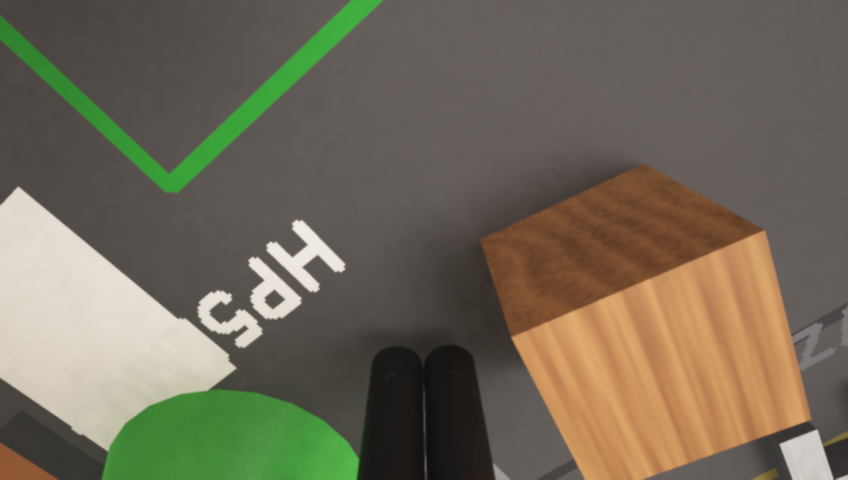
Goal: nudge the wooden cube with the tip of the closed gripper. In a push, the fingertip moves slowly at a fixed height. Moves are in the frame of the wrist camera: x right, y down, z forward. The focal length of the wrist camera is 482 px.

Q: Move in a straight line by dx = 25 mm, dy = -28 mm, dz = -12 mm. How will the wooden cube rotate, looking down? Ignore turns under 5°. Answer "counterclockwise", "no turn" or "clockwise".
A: clockwise

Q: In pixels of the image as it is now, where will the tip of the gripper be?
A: (559, 241)

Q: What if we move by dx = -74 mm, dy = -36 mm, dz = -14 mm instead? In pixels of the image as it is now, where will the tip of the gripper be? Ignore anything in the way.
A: (12, 201)
